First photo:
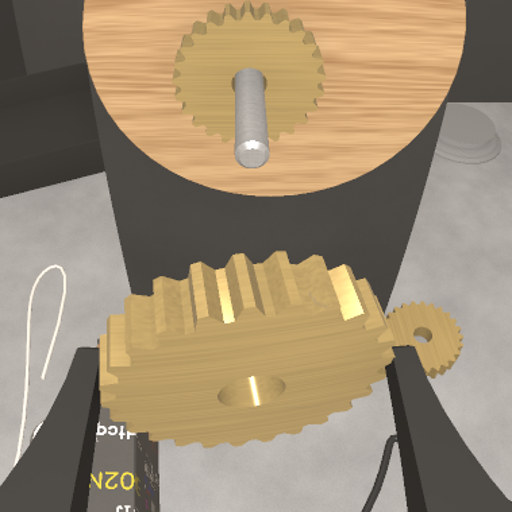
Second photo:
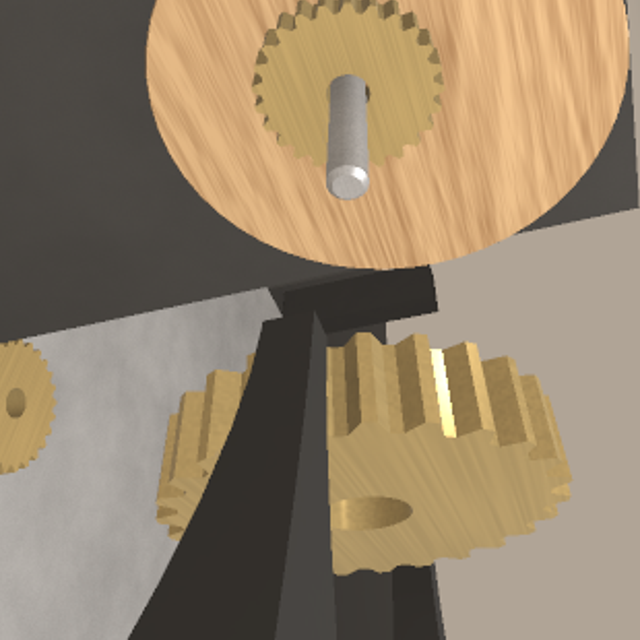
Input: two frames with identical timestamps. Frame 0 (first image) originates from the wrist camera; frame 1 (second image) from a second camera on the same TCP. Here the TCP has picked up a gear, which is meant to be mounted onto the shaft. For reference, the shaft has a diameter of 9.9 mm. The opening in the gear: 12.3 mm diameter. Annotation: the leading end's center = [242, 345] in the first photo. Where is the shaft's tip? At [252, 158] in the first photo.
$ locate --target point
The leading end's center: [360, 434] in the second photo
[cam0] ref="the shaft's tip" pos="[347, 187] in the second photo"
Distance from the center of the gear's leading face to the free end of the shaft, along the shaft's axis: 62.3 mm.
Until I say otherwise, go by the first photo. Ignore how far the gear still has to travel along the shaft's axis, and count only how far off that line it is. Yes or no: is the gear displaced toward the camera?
Yes
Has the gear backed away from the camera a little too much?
No
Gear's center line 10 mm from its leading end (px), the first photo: [251, 390]
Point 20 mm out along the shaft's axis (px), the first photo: [254, 207]
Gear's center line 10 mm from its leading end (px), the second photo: [365, 511]
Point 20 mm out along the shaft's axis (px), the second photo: [346, 248]
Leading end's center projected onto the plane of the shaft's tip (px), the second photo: [357, 172]
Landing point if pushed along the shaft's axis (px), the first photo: [240, 148]
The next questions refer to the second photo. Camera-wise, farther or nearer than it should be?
Nearer
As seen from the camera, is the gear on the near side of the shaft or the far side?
near
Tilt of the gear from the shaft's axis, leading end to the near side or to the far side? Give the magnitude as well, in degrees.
Near side, 8°
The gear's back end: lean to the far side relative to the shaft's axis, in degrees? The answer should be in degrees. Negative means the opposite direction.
8
